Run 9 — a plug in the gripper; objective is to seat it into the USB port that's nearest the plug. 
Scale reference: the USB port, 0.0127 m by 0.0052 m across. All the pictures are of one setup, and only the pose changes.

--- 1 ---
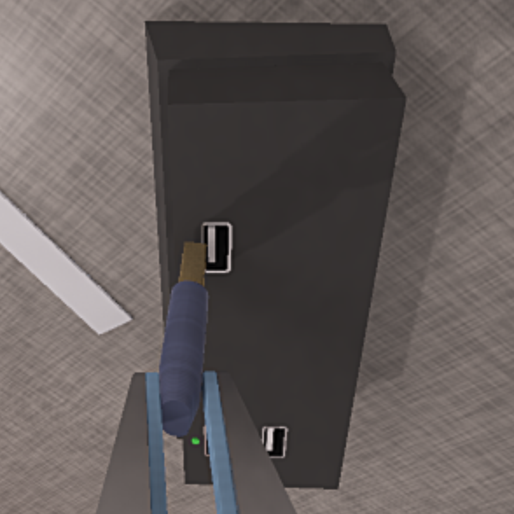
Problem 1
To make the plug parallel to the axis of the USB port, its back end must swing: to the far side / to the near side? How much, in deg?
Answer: 1 degree to the far side
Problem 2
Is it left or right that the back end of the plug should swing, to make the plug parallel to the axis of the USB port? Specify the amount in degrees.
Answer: 6 degrees right
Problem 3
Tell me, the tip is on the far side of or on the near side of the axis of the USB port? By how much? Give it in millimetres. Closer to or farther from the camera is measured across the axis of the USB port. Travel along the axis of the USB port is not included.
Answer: 2 mm to the far side
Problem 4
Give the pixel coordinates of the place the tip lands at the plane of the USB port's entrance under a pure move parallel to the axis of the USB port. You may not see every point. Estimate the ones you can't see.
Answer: (194, 255)
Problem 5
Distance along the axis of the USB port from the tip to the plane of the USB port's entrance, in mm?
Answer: 3 mm

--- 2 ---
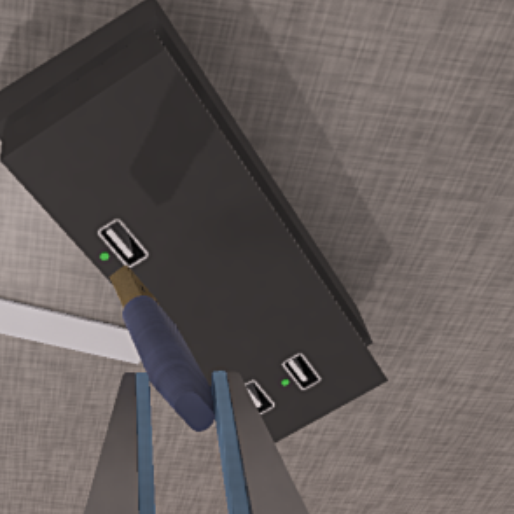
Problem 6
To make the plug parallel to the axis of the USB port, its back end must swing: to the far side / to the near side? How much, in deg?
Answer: 5 degrees to the far side
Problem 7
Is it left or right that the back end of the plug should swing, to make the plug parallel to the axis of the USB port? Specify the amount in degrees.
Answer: 9 degrees left
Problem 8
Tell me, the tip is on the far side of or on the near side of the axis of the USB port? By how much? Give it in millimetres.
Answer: 0 mm
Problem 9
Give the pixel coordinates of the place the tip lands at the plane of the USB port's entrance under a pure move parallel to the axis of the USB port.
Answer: (123, 243)
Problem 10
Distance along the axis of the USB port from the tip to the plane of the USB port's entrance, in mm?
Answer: 16 mm
